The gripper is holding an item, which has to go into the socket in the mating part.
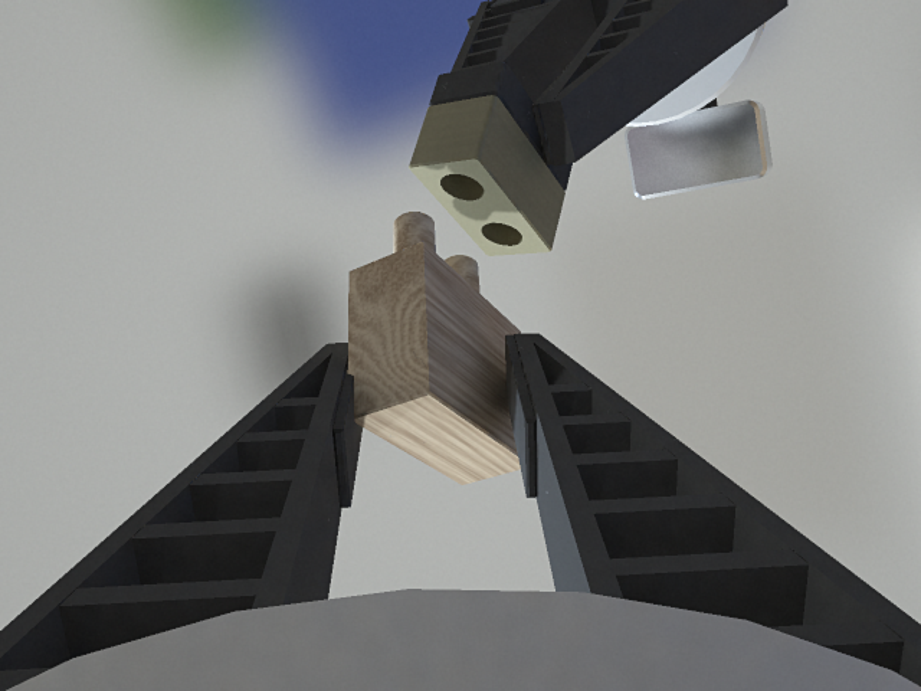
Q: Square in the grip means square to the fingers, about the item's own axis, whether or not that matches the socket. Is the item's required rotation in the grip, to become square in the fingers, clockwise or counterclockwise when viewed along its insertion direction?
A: Clockwise
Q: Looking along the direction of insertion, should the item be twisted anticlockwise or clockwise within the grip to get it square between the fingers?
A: clockwise
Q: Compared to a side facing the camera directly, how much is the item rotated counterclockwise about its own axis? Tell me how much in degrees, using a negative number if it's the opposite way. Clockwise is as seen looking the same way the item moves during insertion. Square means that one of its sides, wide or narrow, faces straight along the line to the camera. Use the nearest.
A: 30
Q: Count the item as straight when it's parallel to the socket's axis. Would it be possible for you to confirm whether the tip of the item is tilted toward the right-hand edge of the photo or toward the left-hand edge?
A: It is tilted toward the left-hand edge.
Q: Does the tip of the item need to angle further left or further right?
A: Further right
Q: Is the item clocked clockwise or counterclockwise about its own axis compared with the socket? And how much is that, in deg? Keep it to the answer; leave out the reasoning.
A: counterclockwise, 1°
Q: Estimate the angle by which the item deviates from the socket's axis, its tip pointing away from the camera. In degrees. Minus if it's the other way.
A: 10
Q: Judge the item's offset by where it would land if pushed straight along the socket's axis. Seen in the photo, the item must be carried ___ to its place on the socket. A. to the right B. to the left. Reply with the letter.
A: A
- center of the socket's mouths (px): (482, 211)
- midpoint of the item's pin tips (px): (437, 244)
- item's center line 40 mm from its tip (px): (446, 424)
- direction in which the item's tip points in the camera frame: [-0.05, -0.86, 0.50]
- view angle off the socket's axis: 59°
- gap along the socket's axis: 9 mm
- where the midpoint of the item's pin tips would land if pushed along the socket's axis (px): (448, 204)
